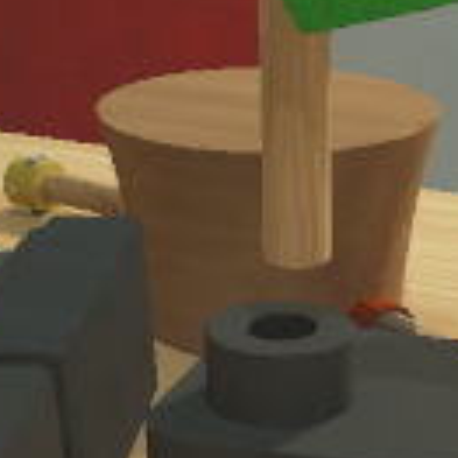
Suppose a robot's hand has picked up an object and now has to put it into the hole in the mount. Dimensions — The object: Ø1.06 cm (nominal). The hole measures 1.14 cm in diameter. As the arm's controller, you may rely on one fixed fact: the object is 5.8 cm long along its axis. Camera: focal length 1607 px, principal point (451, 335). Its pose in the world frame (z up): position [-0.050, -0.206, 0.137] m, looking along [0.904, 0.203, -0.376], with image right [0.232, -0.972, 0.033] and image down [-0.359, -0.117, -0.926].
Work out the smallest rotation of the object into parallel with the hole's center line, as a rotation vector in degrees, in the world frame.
[-2, 5, 0]

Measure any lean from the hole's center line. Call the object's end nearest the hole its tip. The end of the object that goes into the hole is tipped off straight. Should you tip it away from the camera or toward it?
toward
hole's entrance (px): (280, 326)
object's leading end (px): (296, 254)
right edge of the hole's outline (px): (315, 325)
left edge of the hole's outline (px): (244, 326)
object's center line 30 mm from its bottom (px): (295, 71)
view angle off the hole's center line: 68°
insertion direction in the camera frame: [-0.03, 0.93, 0.38]
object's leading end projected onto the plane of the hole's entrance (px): (297, 325)
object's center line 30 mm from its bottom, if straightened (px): (296, 66)
